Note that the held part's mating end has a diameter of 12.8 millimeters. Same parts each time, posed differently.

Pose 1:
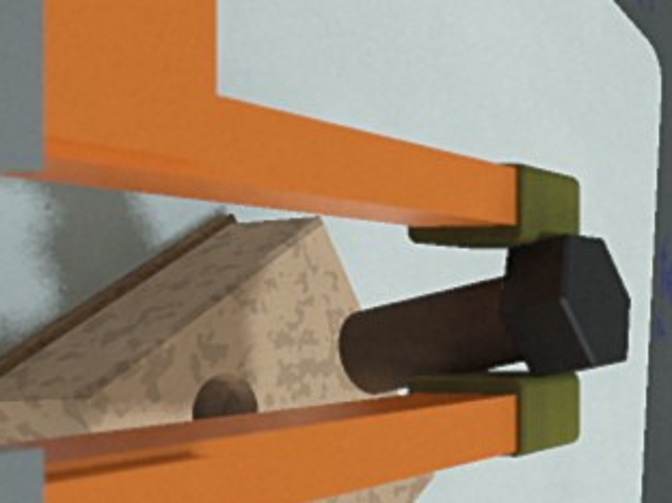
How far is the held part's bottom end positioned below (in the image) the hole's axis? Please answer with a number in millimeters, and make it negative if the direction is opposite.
-8.6
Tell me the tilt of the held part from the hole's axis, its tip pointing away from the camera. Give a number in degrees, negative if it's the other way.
0.6
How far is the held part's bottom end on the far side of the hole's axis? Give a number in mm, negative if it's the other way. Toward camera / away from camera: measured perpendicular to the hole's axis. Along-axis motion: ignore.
-5.5
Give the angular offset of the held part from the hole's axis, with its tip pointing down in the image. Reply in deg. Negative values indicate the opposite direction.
9.0

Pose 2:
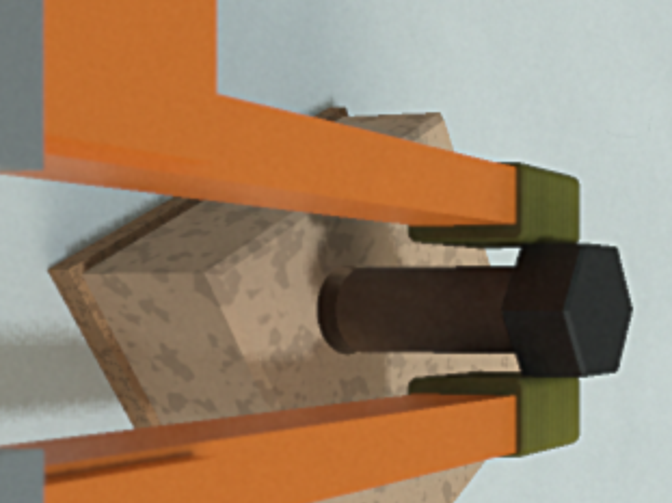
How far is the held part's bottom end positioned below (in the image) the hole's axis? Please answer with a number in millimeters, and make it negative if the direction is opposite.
0.0
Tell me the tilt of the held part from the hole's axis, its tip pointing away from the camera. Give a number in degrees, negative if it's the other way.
0.0
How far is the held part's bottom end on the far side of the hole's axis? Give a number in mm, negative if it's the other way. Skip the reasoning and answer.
0.0
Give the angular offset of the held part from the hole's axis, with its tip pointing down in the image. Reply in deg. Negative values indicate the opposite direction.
0.0

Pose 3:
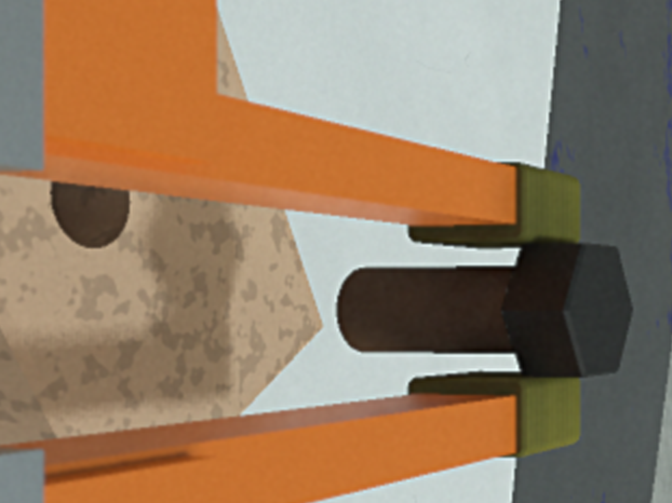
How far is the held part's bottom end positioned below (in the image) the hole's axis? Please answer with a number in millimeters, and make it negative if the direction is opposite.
15.6
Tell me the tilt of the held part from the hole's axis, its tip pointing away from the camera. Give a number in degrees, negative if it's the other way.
8.4
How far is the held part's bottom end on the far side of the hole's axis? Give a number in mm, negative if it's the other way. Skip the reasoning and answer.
19.4
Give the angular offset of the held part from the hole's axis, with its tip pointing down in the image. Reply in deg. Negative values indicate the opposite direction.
0.7

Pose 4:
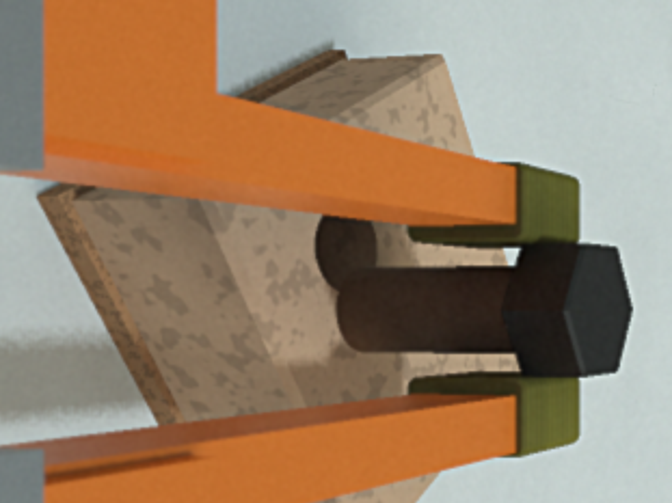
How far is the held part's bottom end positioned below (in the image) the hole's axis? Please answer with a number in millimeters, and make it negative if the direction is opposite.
9.2
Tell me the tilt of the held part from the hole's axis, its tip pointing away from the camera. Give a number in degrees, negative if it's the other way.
0.0
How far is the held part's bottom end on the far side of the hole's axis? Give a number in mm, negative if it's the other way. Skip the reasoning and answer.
3.5
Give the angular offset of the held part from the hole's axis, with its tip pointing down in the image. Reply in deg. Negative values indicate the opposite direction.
0.0

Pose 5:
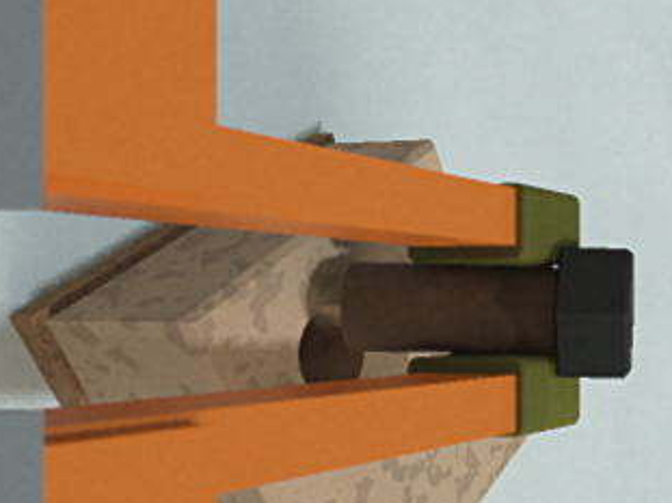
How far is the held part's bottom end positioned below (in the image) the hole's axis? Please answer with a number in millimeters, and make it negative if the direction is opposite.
-6.6
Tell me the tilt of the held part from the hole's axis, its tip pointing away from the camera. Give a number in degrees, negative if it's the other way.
-21.8
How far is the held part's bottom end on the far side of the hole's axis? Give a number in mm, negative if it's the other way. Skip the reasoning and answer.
0.1
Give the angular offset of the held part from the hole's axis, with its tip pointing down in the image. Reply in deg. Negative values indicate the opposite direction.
-1.0
